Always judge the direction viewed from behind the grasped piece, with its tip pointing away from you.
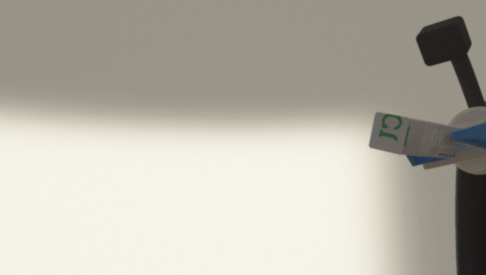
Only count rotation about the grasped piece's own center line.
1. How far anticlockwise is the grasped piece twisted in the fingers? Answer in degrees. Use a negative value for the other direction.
25
